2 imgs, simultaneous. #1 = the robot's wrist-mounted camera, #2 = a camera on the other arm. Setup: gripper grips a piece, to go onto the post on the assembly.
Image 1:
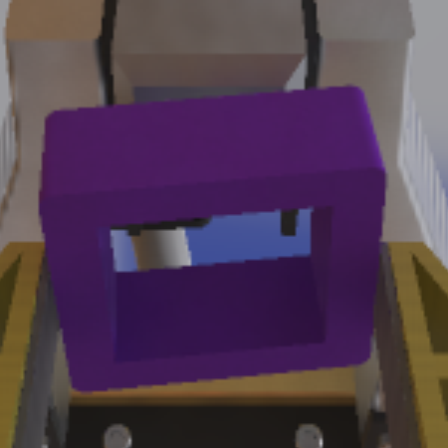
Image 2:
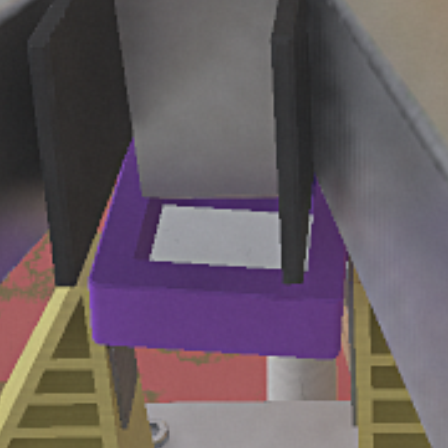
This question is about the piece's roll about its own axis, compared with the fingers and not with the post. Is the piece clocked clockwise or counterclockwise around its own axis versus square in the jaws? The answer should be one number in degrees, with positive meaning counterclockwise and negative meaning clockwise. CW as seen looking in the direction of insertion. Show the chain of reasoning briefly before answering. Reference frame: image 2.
Across its leading end, its midline runs from [111, 198] to [349, 214]
Square in the fingers, that would run from [110, 201] to [349, 212]
So it's rolled about 2° counterclockwise
Final answer: 2

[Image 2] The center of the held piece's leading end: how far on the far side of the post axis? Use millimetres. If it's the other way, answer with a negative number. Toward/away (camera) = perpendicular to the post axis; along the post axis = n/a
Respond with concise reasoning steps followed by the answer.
Leading end at [230, 206], post at [232, 159]
Gap along the axis ≈ 3.8 mm
Pushed straight on, it lands at [227, 180]
Its miss has a component of 20.6 px towards the camera
Scale that way ≈ 5.7 px/mm
Offset = 20.6 / 5.7 = 3.6 mm
Final answer: -3.6

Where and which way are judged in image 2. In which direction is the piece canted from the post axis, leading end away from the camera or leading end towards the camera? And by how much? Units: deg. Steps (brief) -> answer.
Leading end at [230, 206]
10 mm back along its center line: [229, 272]
If it were straight, that would be at [237, 273]
The difference has a component of 1.4 px away from the camera
At about 6.07 px/mm, that's 1.4 / 6.07 = 0.2 mm
Its rear end leans asin(0.2 / 10) = 1° that way, so its leading end points towards the camera
Final answer: towards, 1 degree

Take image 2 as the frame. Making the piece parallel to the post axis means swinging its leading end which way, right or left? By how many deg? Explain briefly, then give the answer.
Leading end at [230, 206]
10 mm back along its center line: [229, 272]
If it were straight, that would be at [237, 273]
The difference has a component of 7.1 px left
At about 8.76 px/mm, that's 7.1 / 8.76 = 0.8 mm
Its rear end leans asin(0.8 / 10) = 5° that way, so its leading end points right
Final answer: left, 5 degrees
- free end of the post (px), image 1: [209, 138]
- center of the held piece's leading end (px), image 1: [210, 200]
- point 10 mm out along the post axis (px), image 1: [208, 235]
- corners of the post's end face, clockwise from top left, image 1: [132, 86], [284, 86], [279, 185], [139, 185]
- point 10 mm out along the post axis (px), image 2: [238, 226]
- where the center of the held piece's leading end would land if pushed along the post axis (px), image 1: [210, 165]
